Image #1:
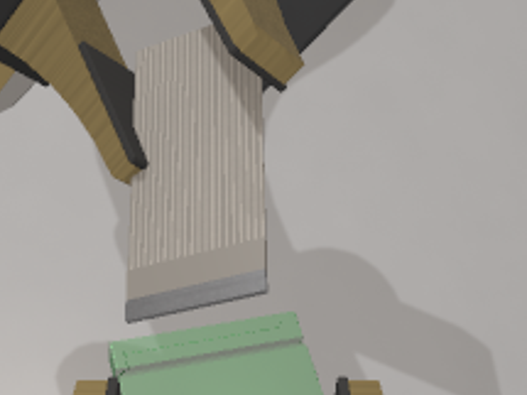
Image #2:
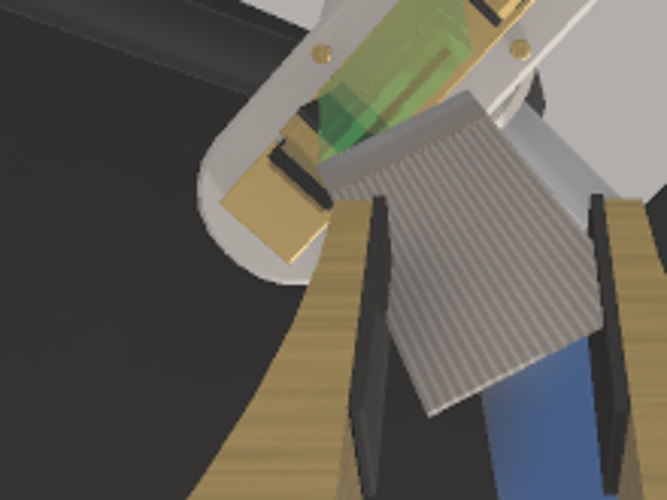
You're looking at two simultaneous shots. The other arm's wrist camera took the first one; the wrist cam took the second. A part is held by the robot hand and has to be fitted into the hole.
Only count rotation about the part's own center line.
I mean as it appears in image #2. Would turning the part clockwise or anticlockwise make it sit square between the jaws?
Clockwise

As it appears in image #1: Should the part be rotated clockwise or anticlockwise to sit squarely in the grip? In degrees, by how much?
20° anticlockwise

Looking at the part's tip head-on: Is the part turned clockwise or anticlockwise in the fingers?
Clockwise

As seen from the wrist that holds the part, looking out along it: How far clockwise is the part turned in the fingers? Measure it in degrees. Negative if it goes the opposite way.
-20
